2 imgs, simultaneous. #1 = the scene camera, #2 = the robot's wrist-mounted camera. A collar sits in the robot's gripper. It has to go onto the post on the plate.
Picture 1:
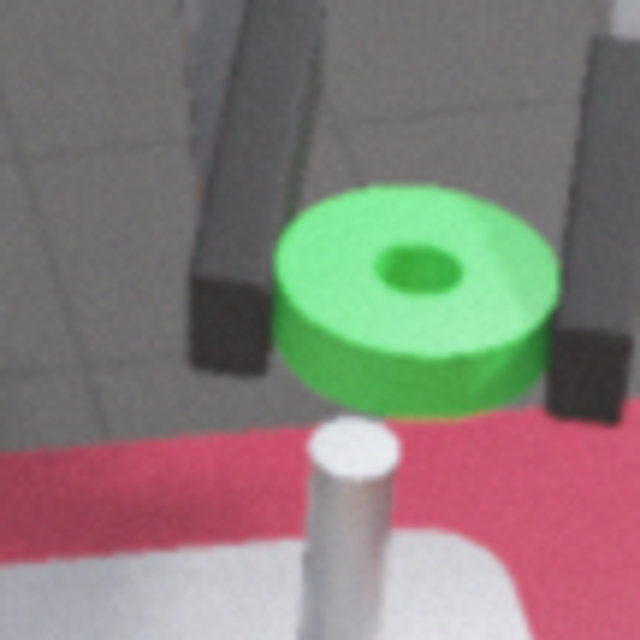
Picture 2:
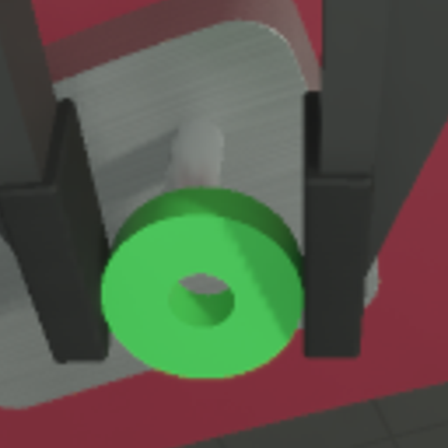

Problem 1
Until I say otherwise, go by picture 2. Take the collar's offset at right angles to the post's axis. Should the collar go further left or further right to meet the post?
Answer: left
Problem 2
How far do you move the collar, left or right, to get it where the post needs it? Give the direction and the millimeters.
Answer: 3.5 mm left
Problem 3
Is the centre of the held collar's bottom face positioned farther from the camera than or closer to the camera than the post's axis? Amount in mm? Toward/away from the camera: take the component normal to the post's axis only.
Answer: Closer, 3.0 mm
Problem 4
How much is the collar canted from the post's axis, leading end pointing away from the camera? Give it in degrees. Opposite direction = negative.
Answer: 3
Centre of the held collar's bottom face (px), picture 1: (411, 337)
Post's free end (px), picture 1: (354, 448)
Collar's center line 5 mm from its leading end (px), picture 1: (416, 290)
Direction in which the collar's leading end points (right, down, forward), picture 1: [-0.07, 0.90, 0.43]
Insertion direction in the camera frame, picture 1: [-0.07, 0.88, 0.47]
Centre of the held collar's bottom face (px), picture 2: (205, 268)
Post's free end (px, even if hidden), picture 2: (183, 234)
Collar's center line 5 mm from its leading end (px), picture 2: (202, 290)
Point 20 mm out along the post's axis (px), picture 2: (169, 325)
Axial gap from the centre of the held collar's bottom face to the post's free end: 11.4 mm
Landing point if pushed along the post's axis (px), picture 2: (212, 219)
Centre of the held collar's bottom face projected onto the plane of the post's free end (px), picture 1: (402, 437)
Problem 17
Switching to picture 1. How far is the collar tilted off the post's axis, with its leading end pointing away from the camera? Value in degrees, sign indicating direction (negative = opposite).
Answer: -3
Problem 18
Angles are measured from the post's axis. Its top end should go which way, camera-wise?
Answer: Toward the camera.
